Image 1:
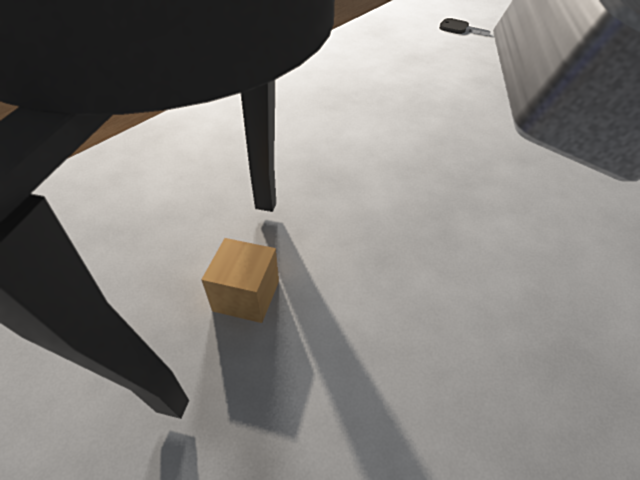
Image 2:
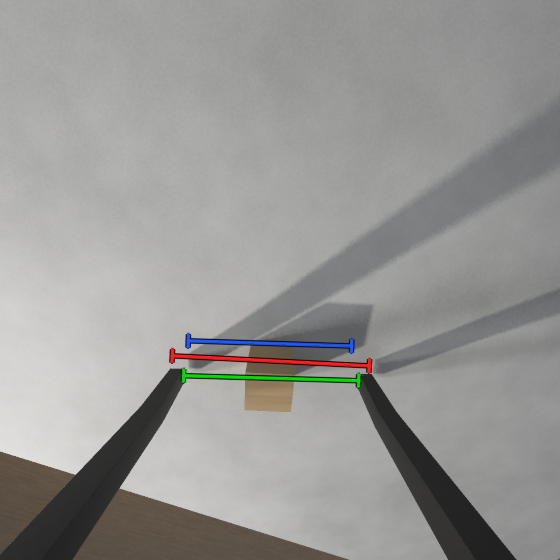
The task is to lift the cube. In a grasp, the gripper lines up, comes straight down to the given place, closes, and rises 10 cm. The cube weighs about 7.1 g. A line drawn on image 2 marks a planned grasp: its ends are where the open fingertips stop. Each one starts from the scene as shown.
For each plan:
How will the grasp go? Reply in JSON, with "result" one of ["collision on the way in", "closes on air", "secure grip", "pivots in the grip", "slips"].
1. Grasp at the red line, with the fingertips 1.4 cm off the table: {"result": "secure grip"}
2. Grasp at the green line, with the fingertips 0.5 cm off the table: {"result": "secure grip"}
